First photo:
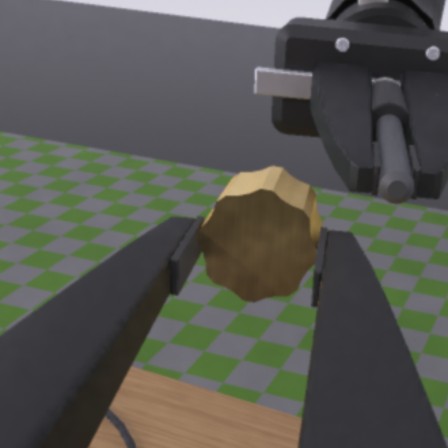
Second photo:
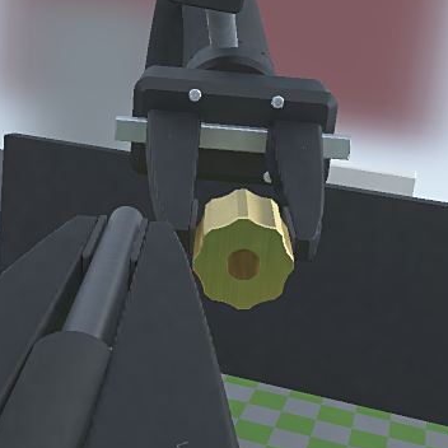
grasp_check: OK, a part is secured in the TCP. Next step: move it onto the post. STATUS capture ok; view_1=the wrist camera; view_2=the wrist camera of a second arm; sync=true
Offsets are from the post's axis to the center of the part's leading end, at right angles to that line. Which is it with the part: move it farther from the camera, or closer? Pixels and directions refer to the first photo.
Move it closer to the camera, 10.3 mm.

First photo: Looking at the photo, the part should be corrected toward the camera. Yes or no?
Yes
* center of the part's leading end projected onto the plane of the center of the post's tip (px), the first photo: [269, 217]
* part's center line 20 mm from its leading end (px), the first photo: [257, 246]
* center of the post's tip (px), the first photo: [397, 189]
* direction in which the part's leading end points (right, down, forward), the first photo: [0.00, -0.31, 0.95]
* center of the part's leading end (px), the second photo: [243, 264]
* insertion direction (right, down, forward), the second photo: [-0.01, 0.31, -0.95]
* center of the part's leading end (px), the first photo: [269, 218]
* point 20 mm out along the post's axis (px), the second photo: [136, 194]

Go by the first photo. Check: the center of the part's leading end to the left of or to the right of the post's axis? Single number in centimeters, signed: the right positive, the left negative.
-2.75

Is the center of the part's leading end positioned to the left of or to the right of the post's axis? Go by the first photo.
left
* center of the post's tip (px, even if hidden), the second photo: [127, 219]
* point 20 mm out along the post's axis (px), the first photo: [400, 218]
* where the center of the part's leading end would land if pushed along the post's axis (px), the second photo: [243, 265]
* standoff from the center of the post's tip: 0.06 cm

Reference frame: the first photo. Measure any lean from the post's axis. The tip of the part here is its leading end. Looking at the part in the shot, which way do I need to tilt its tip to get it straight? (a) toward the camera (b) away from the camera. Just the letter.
a

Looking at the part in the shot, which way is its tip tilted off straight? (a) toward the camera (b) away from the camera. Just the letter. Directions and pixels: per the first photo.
b

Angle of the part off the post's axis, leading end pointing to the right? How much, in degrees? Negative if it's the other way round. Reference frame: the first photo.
0

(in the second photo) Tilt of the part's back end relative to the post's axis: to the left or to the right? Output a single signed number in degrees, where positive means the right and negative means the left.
0
